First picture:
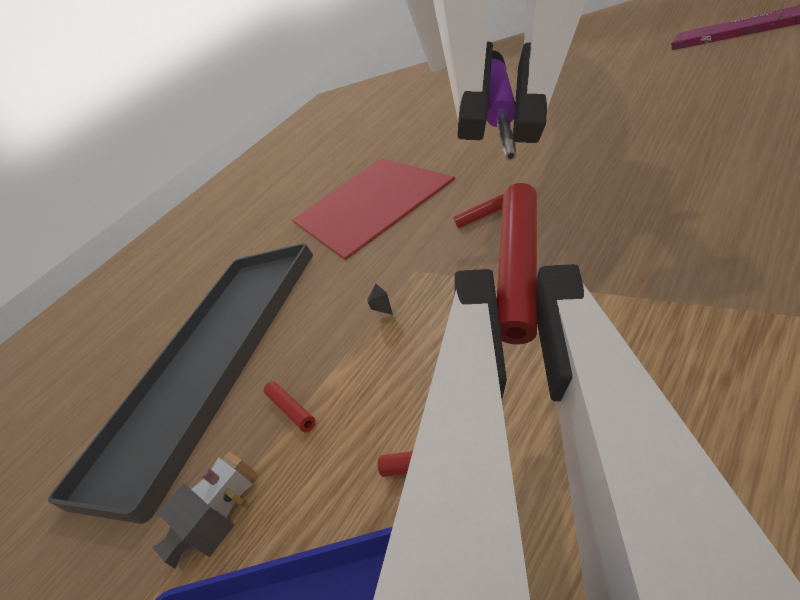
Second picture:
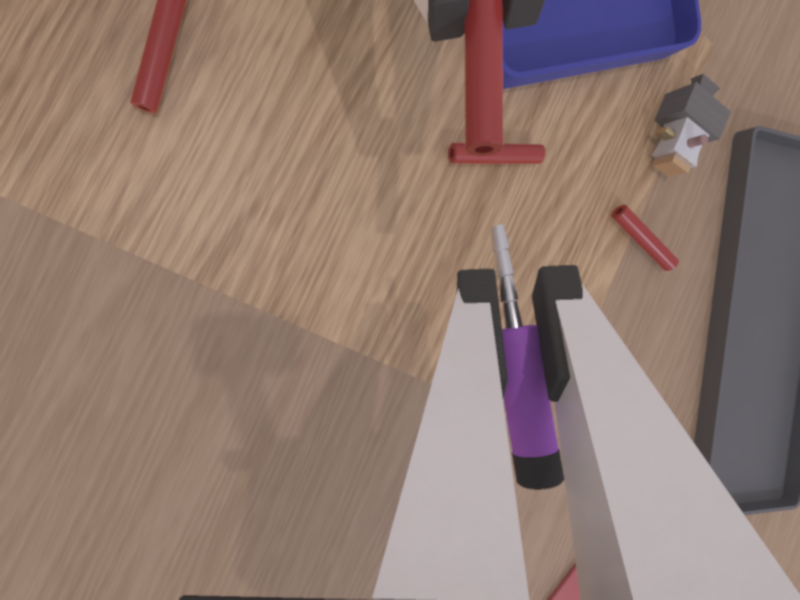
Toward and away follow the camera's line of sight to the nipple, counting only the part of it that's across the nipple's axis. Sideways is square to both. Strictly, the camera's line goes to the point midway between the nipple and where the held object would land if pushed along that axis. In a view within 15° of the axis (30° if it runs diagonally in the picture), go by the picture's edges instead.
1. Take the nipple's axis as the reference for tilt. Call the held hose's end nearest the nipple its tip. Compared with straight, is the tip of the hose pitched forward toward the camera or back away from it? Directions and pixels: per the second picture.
The tip is pitched forward toward the camera.

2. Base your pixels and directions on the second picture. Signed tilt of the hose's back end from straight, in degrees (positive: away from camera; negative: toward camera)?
+3°

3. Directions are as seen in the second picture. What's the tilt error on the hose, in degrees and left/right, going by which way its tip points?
9° left

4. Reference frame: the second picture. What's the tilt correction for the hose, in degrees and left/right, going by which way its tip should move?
9° right
